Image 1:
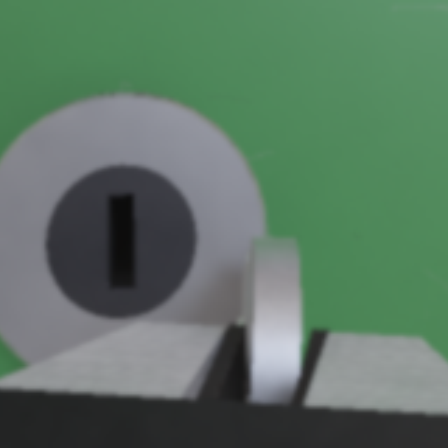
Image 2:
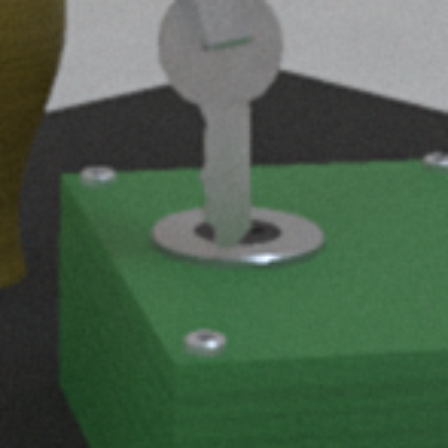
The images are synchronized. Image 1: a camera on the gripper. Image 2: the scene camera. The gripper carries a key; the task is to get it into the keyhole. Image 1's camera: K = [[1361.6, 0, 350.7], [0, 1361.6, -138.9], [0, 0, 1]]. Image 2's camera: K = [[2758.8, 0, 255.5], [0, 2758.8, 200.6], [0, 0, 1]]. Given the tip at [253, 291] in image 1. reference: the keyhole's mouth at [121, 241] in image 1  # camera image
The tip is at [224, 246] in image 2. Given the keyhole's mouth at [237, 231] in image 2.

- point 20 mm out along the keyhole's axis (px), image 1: [117, 268]
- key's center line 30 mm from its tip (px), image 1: [266, 368]
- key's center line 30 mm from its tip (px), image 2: [220, 56]
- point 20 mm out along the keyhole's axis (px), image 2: [241, 110]
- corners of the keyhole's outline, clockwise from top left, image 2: [209, 230], [262, 227], [265, 232], [213, 234]
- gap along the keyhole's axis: 1.6 mm
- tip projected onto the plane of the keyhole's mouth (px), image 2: [224, 256]
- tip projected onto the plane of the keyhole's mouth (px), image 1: [251, 288]

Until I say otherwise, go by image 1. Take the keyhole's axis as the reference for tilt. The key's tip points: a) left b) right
b

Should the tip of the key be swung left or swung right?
It should be swung left.

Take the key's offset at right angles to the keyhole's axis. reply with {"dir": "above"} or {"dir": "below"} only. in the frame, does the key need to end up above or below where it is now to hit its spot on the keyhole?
{"dir": "above"}

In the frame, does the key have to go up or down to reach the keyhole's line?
It has to go up in the frame.

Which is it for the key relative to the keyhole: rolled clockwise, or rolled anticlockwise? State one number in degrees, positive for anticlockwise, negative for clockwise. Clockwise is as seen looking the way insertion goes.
-4

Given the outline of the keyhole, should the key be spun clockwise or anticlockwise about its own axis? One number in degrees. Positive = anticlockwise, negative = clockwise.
4

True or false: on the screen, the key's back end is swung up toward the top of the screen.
False

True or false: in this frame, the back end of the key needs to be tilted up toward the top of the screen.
True

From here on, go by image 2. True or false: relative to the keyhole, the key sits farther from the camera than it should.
False
